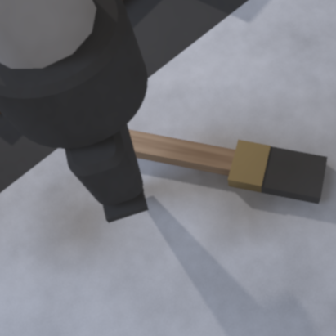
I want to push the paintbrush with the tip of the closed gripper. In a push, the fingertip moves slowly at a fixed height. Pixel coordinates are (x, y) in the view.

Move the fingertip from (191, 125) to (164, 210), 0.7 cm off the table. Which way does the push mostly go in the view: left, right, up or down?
down

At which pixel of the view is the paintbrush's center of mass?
(231, 162)

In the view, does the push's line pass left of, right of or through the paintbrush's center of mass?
Left of it

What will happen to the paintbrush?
It slides, and turns counterclockwise by about 40° (seen from above).
